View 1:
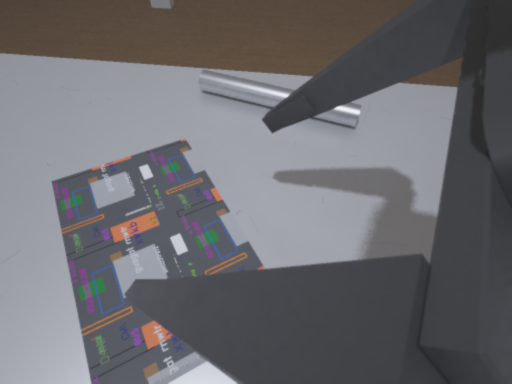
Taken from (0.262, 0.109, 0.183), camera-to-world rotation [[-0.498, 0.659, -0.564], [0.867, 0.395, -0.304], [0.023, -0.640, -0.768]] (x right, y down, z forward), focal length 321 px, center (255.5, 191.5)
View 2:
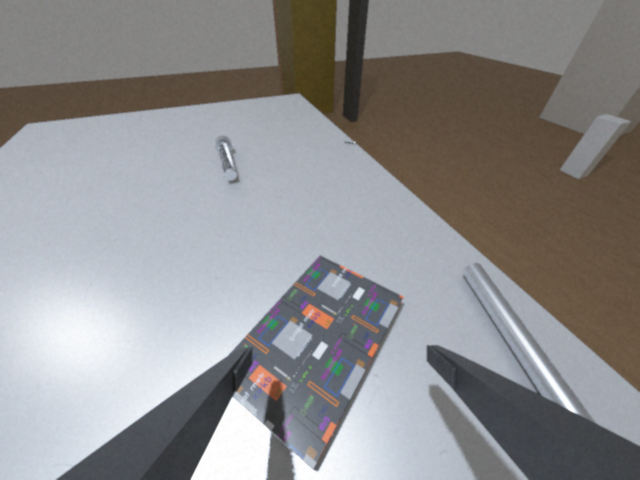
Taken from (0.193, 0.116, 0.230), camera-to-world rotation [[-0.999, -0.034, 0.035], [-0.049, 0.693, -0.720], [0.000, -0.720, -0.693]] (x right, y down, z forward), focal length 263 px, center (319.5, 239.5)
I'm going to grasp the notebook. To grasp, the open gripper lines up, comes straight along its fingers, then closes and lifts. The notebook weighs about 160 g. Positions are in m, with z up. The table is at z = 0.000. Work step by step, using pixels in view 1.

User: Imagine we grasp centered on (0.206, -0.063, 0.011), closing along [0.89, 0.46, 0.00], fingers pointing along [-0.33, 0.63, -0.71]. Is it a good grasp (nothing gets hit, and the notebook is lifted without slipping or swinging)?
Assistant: Open fingertips: (30, 274) and (98, 144)
Their height above the table: 0.011 m
Way in: clear.
The fingers overlap it by 0.008 m from their tips.
They meet a corner or a slope.
That's too steep for friction to hold.
Answer: No
